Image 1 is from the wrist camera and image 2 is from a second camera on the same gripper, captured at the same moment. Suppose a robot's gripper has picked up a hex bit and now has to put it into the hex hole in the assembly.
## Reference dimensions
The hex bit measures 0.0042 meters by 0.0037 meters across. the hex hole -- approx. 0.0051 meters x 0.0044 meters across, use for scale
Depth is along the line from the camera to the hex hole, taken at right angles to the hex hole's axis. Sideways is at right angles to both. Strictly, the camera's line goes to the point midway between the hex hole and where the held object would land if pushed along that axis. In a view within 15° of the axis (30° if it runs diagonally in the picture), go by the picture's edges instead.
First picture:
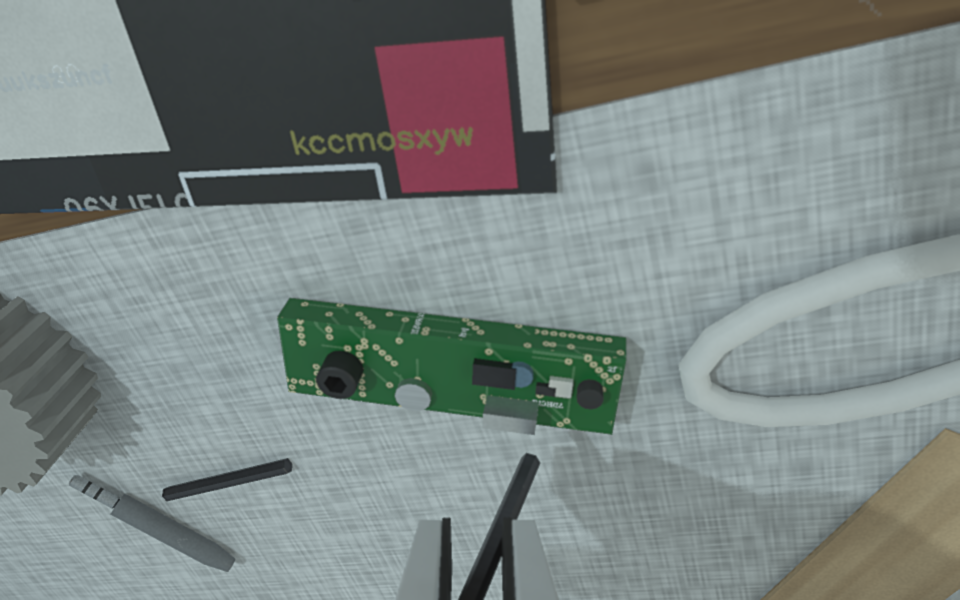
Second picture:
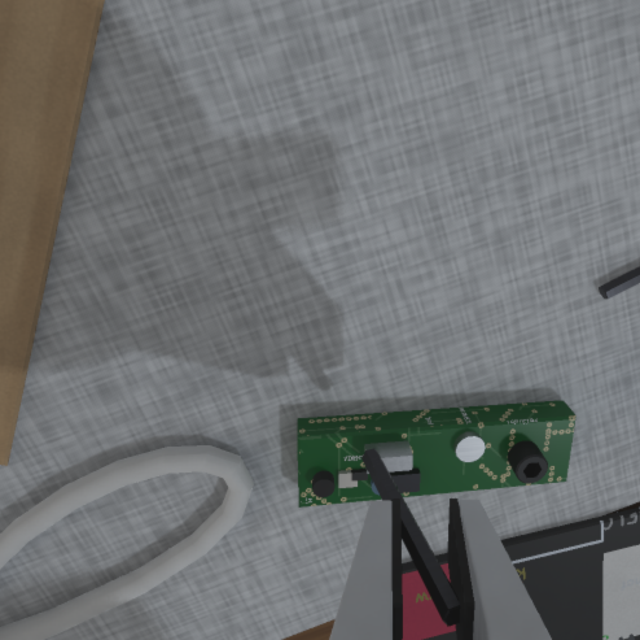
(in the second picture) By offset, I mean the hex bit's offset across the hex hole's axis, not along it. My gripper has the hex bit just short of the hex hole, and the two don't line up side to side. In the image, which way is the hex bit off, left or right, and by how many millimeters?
Left, 34.9 mm
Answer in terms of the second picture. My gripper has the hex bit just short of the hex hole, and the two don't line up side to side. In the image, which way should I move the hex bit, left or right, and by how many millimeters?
Right, 34.9 mm
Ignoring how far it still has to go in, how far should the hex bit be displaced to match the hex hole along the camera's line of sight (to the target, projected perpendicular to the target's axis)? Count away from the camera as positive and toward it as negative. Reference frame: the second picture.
+25.7 mm
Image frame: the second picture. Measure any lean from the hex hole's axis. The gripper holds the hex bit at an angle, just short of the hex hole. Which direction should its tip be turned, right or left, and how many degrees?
Right, 11 degrees
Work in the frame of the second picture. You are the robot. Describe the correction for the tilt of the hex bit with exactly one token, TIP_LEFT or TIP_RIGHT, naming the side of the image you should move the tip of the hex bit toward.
TIP_RIGHT
